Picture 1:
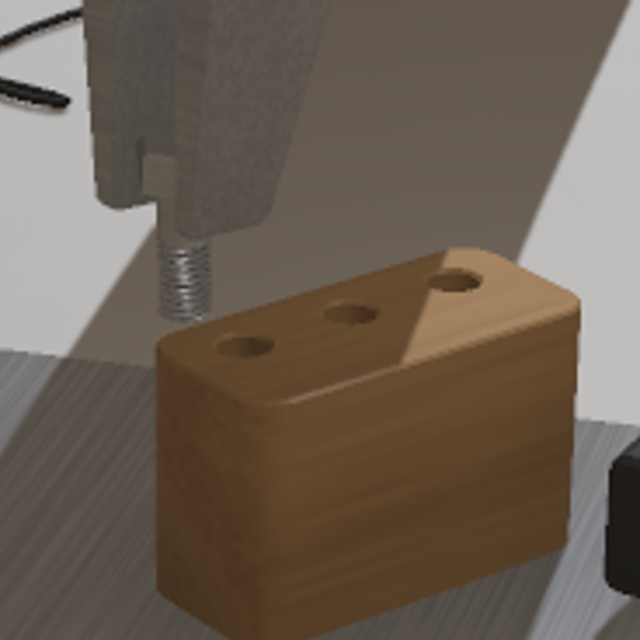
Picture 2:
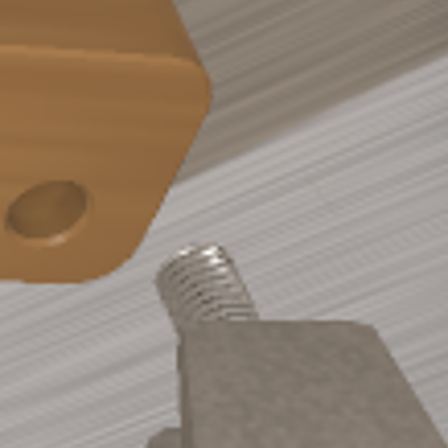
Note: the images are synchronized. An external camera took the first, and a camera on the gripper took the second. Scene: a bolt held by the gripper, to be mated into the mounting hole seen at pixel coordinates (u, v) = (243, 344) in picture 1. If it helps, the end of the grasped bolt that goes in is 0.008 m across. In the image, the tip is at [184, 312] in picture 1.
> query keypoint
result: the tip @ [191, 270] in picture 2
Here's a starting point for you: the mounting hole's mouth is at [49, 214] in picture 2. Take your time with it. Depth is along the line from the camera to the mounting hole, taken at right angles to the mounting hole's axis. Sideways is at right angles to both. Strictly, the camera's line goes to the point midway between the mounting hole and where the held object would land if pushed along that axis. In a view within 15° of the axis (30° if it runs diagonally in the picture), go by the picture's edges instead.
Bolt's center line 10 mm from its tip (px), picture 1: [183, 250]
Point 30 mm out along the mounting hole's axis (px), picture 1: [244, 157]
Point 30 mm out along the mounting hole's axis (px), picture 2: [128, 441]
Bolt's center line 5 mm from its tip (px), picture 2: [208, 305]
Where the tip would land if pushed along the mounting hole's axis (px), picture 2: [165, 206]
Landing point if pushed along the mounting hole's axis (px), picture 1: [184, 368]

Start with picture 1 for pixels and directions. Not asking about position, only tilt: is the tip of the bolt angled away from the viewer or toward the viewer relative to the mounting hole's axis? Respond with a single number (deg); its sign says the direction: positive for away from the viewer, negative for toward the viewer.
+2

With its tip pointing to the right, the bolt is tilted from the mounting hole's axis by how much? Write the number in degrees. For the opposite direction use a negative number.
0

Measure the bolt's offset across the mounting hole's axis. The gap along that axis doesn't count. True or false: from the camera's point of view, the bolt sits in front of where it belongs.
True

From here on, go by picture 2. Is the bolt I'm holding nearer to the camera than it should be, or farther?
It's farther than it should be.
